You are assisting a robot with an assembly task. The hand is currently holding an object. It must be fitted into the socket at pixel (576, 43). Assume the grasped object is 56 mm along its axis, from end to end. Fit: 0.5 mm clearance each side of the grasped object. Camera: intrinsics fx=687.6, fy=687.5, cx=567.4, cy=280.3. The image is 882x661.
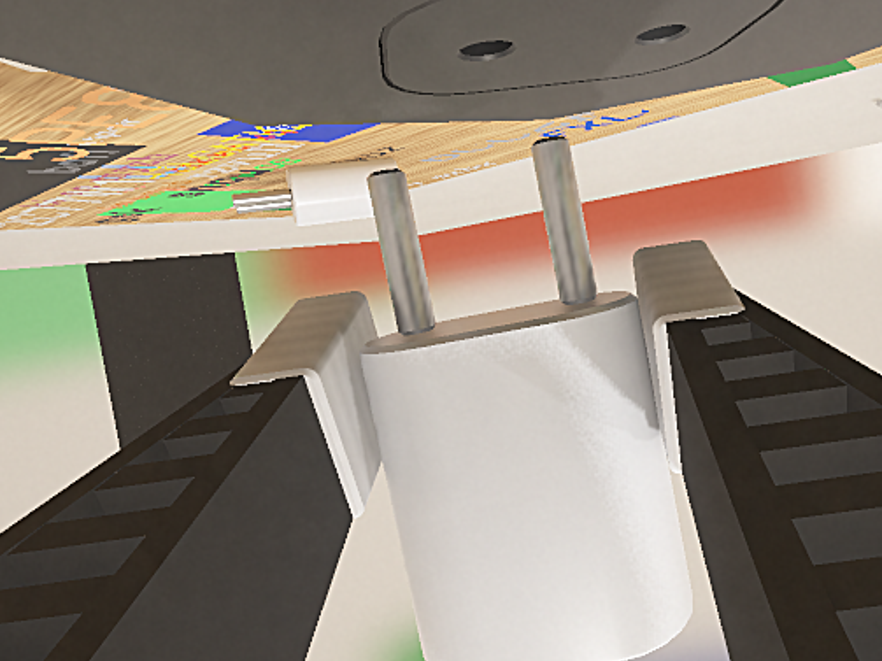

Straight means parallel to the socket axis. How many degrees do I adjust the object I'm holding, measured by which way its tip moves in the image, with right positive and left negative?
1.5°

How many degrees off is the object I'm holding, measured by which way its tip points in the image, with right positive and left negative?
-1.5°

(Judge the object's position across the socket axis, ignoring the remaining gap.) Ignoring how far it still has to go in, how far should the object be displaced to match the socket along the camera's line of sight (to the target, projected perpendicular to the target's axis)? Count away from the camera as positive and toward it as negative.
-6.5 mm

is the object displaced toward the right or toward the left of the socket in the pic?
toward the left

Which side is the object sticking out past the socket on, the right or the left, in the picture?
left

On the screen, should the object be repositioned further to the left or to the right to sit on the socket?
It should be repositioned further to the right.
